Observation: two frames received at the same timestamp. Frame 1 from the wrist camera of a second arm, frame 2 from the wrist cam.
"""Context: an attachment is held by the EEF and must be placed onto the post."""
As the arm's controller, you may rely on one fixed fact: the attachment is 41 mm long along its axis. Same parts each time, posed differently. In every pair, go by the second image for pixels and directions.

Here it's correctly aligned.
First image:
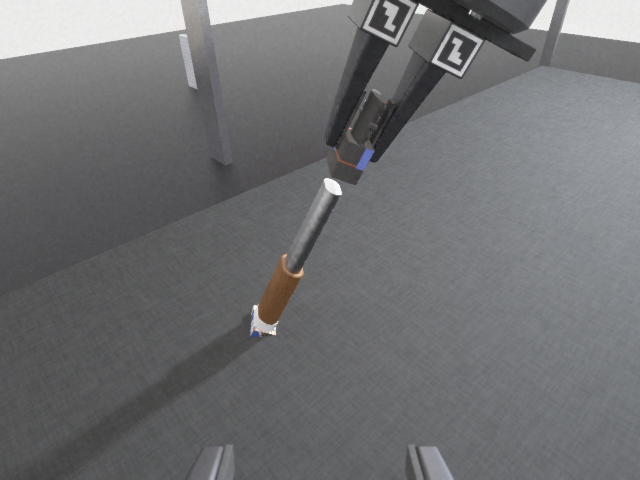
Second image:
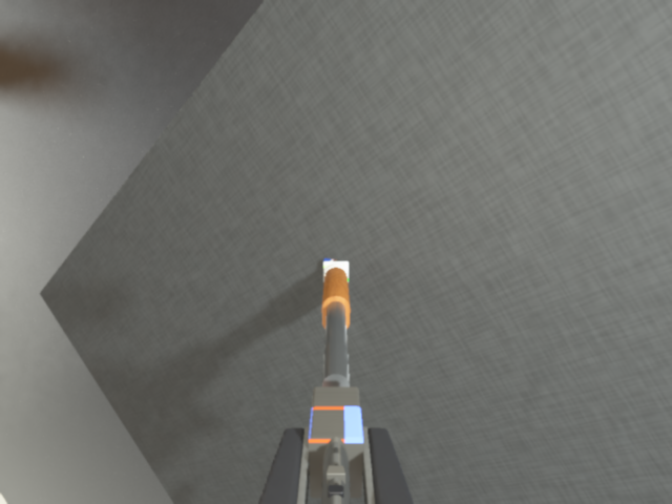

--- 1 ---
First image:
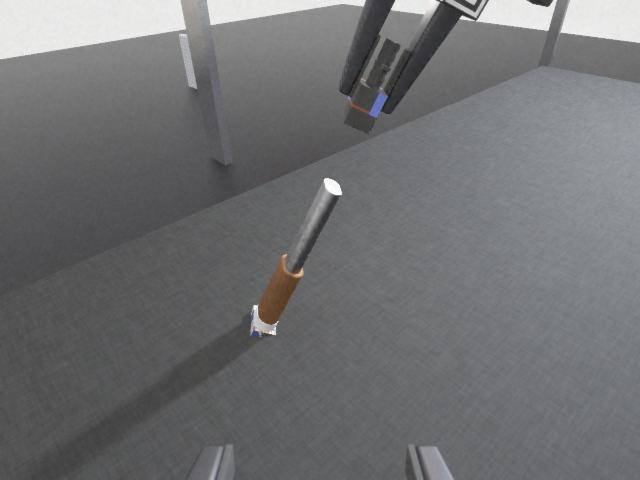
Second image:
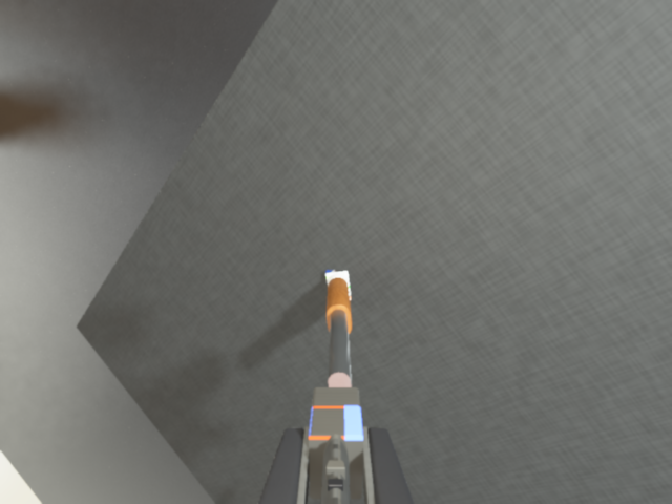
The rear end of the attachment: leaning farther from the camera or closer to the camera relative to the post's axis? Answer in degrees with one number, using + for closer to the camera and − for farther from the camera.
3
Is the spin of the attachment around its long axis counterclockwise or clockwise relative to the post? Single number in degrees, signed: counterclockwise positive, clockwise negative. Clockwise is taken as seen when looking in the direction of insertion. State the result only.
-7
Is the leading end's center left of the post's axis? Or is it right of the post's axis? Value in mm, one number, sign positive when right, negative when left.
-2

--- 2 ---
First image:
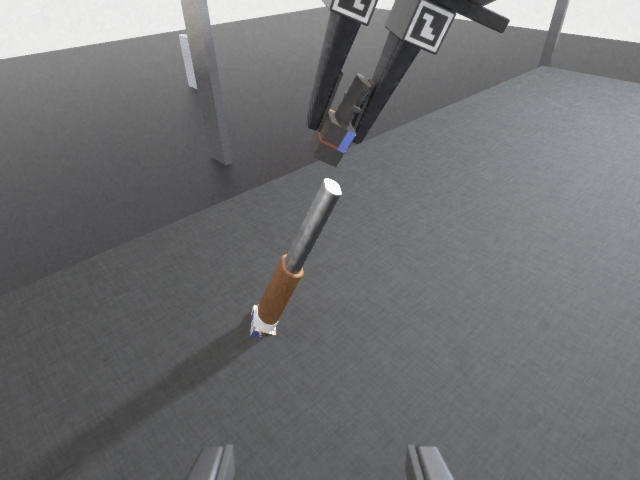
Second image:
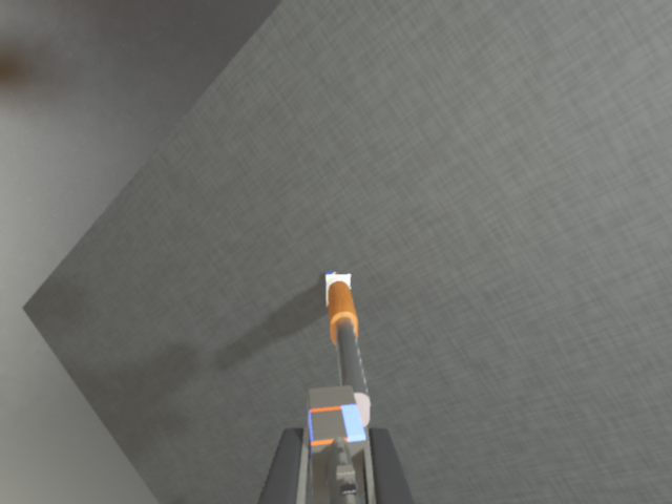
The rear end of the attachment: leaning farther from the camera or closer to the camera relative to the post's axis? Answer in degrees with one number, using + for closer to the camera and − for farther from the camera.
0
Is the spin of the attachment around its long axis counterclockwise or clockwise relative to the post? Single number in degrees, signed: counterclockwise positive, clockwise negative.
0
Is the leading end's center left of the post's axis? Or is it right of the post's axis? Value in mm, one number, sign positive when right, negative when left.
-9

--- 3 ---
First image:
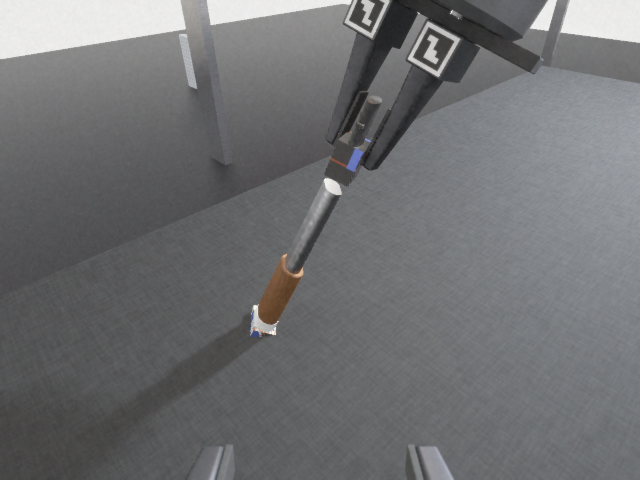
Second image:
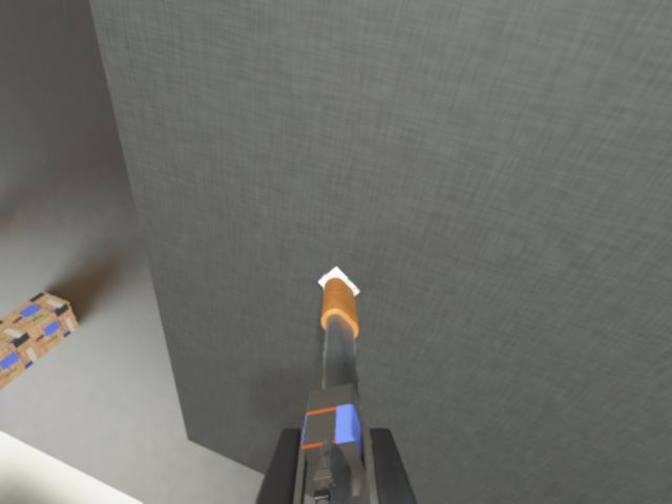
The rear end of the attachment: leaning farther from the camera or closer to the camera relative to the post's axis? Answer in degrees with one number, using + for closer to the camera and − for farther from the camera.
-2
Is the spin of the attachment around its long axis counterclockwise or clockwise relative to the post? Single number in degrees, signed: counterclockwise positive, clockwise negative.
-26
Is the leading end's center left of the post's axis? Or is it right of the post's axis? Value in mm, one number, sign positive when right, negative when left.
-1

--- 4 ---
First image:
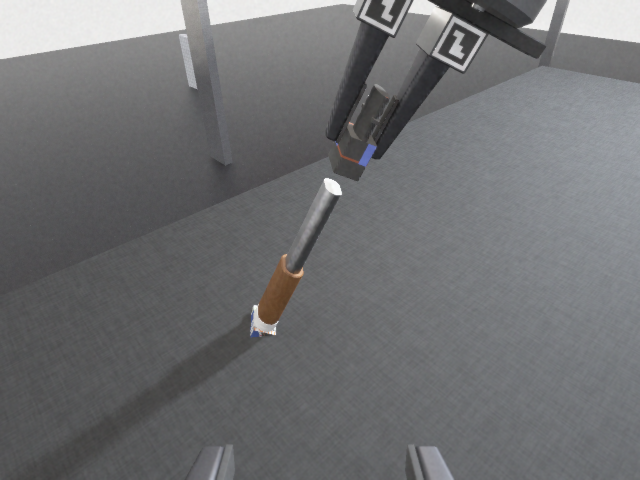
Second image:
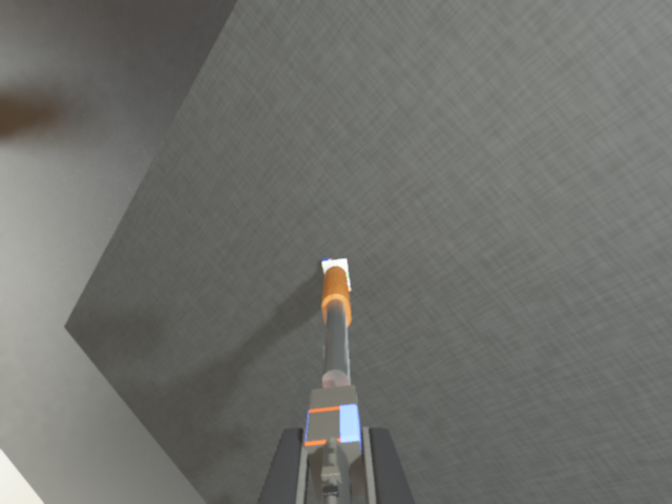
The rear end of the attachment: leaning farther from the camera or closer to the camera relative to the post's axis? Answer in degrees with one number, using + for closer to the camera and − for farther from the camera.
0
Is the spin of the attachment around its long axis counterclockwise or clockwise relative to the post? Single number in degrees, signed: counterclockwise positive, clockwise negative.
0
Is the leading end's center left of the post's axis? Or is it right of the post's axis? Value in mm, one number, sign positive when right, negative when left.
0

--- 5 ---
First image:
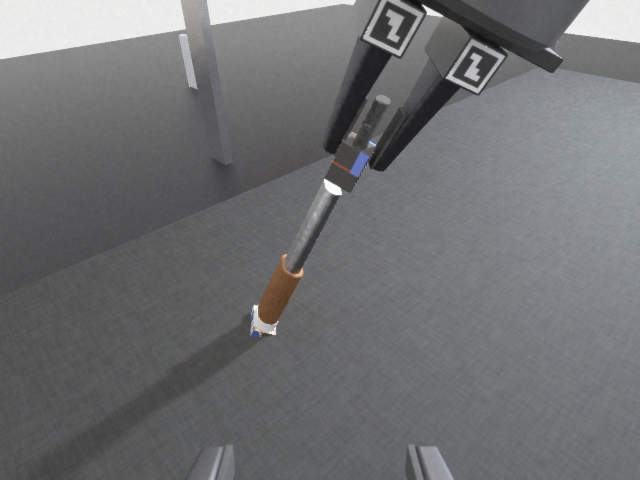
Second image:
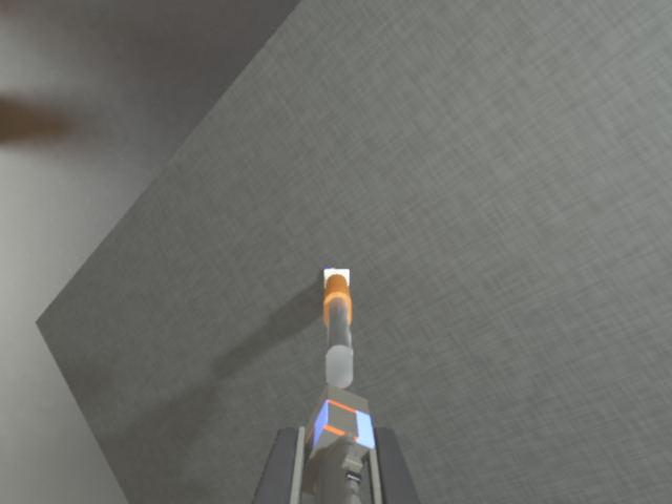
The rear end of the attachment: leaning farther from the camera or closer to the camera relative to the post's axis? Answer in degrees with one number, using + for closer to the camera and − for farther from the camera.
0
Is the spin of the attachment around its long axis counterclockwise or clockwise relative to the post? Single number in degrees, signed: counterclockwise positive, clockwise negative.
-24
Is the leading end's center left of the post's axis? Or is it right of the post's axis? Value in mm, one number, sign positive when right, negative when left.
-2
